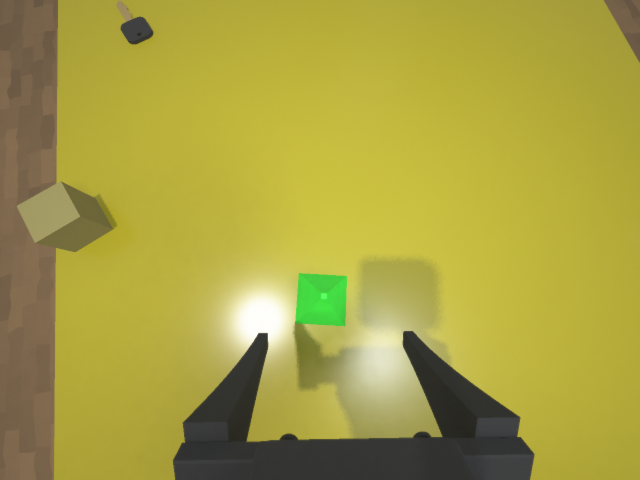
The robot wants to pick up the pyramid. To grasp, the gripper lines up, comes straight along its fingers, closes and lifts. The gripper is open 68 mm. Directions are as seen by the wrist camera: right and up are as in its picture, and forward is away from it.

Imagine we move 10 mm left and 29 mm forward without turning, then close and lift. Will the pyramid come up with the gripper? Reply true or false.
false
